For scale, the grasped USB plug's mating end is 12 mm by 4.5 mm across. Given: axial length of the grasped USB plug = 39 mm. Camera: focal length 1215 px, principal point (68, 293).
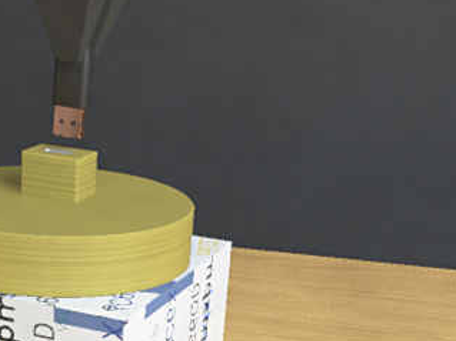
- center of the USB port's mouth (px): (59, 151)
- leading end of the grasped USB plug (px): (68, 135)
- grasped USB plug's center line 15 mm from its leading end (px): (71, 98)
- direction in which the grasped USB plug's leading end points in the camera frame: [-0.07, 0.94, 0.34]
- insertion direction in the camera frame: [-0.04, 0.95, 0.32]
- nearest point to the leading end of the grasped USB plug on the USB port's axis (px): (60, 134)
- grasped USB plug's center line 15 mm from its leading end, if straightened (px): (70, 98)
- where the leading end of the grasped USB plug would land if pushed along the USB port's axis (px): (67, 152)
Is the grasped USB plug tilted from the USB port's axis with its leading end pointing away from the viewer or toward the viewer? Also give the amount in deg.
1° away
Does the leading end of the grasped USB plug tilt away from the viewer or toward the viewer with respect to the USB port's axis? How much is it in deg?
1° away
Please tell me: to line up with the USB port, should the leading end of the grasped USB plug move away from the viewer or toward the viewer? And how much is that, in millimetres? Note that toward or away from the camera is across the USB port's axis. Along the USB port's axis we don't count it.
Can't tell exactly from this view: somewhere between 8.0 mm toward and 4.0 mm away. A closer look or another angle would help.
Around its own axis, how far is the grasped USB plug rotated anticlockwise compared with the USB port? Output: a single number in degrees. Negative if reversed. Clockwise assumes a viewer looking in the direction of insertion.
-1
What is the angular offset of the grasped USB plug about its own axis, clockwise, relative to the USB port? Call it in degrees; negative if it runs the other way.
1
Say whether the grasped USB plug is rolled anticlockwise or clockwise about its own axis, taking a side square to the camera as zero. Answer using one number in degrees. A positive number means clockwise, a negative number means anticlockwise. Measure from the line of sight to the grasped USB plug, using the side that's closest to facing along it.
26
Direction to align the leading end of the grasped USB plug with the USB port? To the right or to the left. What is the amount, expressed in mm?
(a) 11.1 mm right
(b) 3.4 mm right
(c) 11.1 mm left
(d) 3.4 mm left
d
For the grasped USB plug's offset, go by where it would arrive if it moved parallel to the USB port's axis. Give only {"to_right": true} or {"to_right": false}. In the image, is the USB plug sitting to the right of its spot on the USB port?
{"to_right": true}
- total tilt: 2°
